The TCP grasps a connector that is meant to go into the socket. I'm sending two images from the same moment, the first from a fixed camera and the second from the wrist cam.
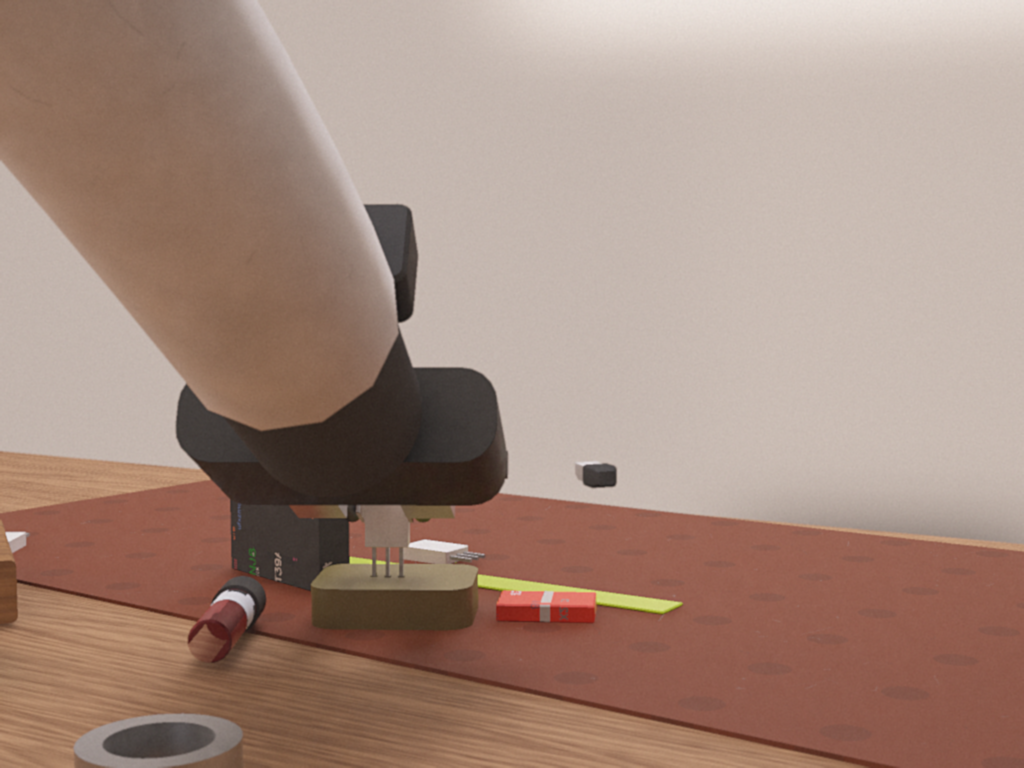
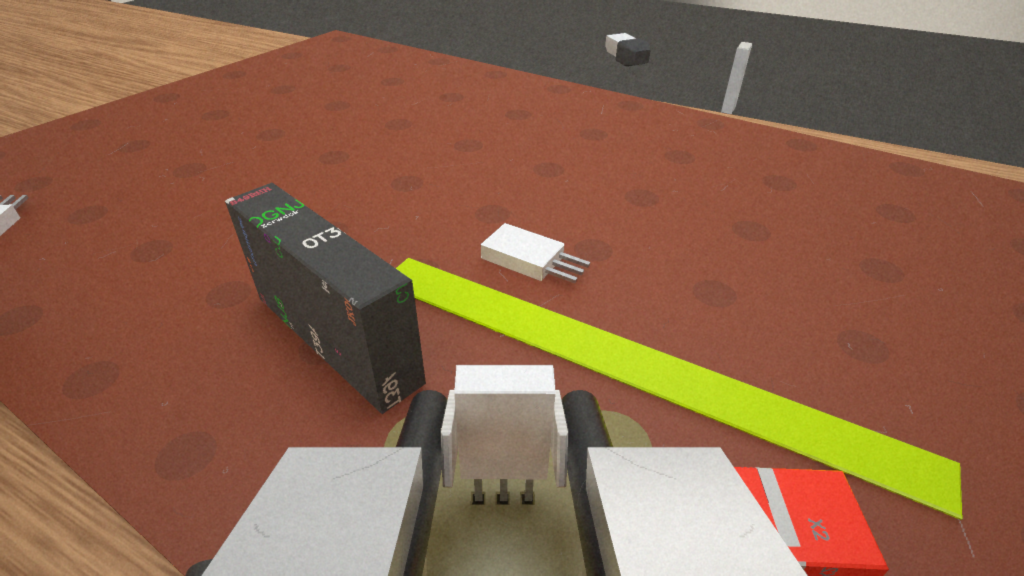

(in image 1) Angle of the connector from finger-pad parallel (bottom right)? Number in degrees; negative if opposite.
0

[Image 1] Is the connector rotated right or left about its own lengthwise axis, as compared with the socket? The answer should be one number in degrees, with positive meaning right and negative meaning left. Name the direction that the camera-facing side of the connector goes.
0

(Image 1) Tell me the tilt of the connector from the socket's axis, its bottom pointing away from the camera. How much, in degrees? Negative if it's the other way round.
0

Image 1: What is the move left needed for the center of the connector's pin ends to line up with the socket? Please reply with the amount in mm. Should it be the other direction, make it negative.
0.1
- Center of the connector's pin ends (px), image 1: [387, 575]
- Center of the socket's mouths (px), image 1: [387, 576]
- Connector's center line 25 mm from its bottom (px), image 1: [387, 510]
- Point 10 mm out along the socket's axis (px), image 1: [387, 550]
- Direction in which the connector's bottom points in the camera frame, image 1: [0.00, 1.00, 0.08]
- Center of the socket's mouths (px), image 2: [502, 498]
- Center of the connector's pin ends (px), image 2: [503, 497]
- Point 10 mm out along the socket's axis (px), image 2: [502, 470]
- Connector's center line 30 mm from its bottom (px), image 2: [504, 403]
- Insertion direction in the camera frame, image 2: [0.00, 0.77, 0.64]
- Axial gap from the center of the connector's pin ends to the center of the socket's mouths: 0.2 mm
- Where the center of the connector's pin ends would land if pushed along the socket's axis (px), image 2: [503, 498]
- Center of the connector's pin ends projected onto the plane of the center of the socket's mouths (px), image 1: [387, 576]

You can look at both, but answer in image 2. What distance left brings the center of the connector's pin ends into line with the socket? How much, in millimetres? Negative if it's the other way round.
0.1
